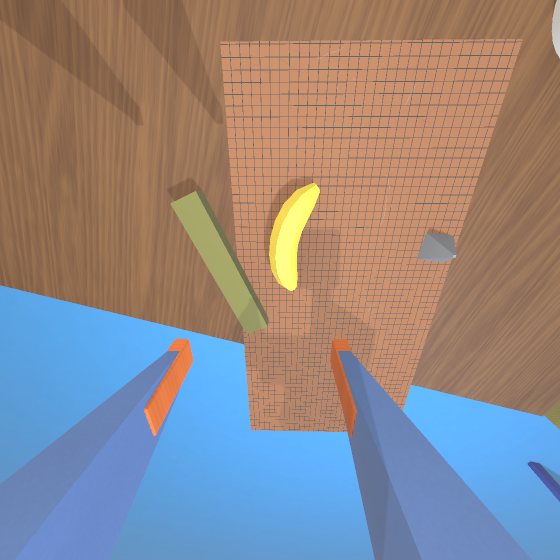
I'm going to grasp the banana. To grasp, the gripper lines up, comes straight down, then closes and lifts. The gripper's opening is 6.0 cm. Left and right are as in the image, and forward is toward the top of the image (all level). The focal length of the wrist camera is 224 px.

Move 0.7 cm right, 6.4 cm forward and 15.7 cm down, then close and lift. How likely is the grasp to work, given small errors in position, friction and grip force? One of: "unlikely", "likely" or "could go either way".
unlikely

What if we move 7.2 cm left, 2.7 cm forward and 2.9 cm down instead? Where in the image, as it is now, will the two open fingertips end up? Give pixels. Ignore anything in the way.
(64, 267) and (181, 266)

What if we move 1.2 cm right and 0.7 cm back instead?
(221, 362) and (357, 363)
